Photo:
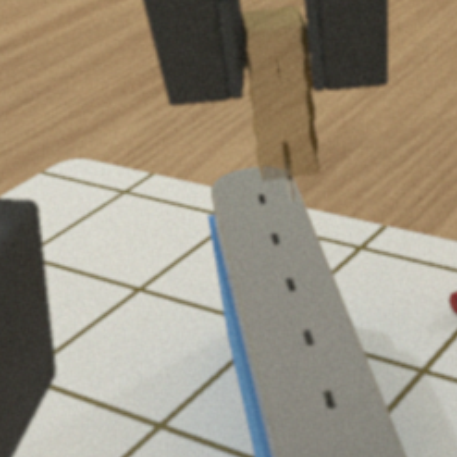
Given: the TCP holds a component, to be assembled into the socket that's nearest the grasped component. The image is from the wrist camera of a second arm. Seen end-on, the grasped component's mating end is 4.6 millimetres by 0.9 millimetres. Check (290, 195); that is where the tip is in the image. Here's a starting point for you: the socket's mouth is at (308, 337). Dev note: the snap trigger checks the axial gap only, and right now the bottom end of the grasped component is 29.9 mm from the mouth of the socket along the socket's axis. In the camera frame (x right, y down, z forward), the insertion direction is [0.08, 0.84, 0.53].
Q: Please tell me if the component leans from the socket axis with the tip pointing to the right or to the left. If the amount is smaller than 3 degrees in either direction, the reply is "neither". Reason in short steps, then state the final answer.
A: Tip at (290, 195)
30 mm back along its center line: (273, 19)
If it were straight, that would be at (269, 21)
The difference has a component of 4.0 px to the right
At about 6.51 px/mm, that's 4.0 / 6.51 = 0.6 mm
Its top leans asin(0.6 / 30) = 1° that way, so its tip points to the left
Answer: neither
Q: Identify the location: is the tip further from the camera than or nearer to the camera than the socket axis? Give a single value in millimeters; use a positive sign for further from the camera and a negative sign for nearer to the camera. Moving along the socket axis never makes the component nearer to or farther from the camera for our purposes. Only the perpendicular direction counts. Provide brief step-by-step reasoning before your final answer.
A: Tip at (290, 195), socket at (308, 337)
Gap along the axis ≈ 29.9 mm
Pushed straight in, it lands at (308, 342)
Its miss has a component of 5.0 px nearer to the camera
Scale that way ≈ 3.07 px/mm
Offset = 5.0 / 3.07 = 1.6 mm
Answer: -1.6
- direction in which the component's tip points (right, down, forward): [0.06, 0.86, 0.51]
